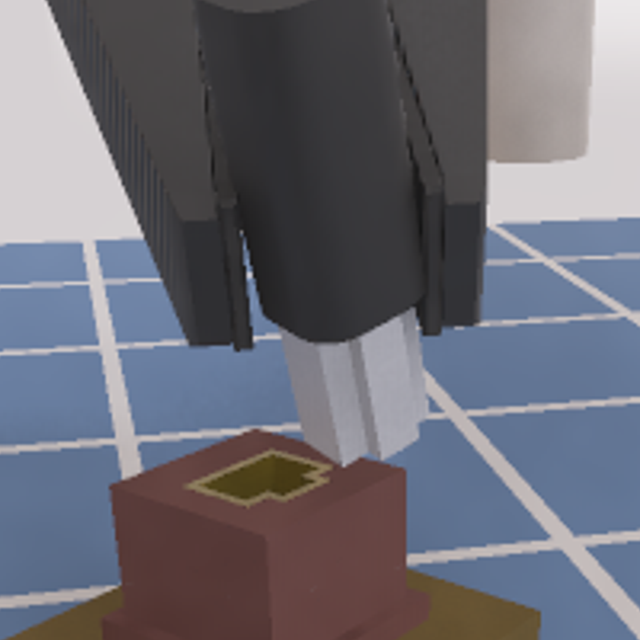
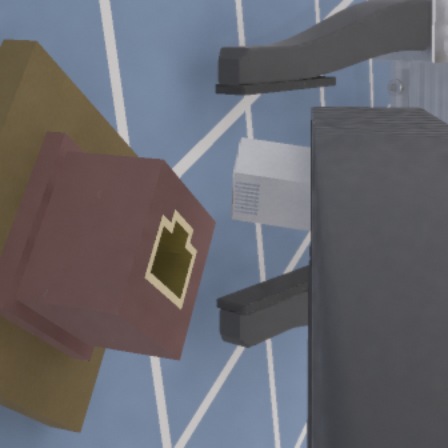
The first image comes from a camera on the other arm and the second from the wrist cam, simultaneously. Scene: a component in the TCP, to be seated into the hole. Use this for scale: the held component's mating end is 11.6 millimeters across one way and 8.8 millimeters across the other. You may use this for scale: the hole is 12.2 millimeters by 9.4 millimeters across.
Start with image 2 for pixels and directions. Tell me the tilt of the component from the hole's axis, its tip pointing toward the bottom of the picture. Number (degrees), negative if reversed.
-2
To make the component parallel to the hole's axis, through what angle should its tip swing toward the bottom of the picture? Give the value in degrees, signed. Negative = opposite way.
2
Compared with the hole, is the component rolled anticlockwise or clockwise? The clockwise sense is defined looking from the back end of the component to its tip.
Clockwise
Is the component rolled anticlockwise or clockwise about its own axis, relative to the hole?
Clockwise
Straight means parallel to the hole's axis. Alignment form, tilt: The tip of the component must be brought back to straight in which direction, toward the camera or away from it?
The tip must be brought back 17° away from the camera.
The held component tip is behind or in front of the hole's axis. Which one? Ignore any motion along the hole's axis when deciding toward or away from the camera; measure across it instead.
Behind
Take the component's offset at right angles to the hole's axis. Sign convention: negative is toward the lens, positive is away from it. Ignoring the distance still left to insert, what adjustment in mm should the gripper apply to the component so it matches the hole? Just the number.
-2
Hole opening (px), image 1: (260, 476)
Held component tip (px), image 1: (367, 430)
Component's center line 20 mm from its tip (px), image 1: (335, 253)
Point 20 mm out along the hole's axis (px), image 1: (248, 294)
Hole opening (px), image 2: (172, 263)
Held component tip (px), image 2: (235, 178)
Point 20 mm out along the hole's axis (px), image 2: (300, 279)
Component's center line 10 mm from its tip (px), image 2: (301, 188)
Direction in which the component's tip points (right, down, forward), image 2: [-0.99, -0.15, 0.05]
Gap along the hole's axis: 8 mm
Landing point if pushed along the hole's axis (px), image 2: (189, 174)
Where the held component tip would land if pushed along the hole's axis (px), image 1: (369, 498)
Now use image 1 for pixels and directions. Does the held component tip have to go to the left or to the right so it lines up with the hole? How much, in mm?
12 mm left
